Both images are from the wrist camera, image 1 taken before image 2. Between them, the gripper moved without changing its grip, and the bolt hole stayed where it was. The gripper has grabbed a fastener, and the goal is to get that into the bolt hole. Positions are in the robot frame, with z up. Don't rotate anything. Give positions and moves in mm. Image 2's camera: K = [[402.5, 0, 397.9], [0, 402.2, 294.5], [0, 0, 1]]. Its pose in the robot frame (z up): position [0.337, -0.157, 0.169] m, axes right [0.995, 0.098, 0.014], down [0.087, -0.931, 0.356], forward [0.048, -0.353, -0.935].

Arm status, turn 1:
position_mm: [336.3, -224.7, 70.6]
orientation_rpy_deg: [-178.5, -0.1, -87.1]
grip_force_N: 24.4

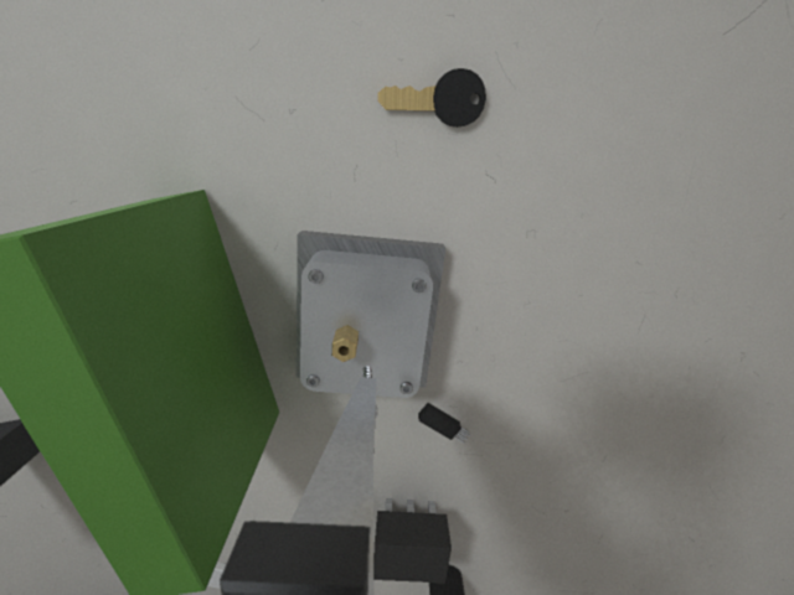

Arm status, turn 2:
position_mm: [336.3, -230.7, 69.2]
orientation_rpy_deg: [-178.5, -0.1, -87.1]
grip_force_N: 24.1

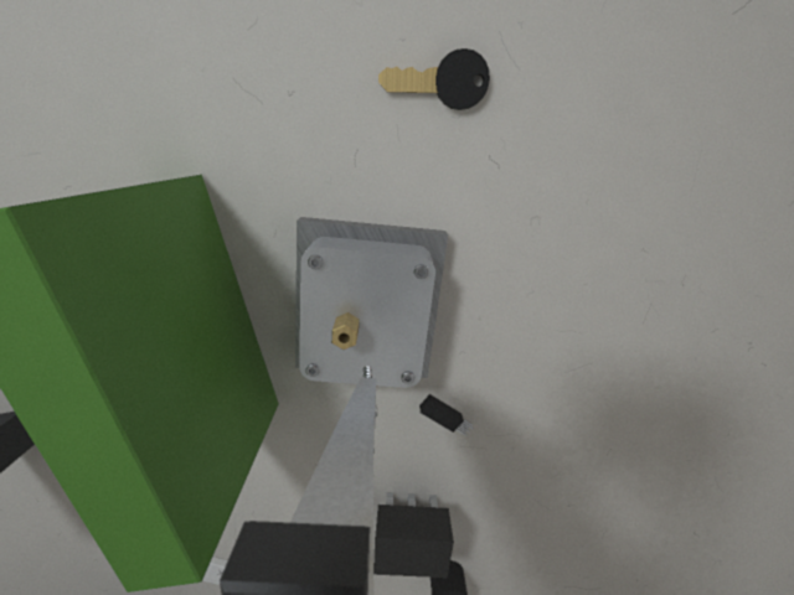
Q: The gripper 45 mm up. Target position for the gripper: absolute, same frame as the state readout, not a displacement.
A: [336.3, -230.7, 114.2]

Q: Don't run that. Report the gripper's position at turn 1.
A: [336.3, -224.7, 70.6]

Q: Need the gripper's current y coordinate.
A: -230.7 mm

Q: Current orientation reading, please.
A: [-178.5, -0.1, -87.1]
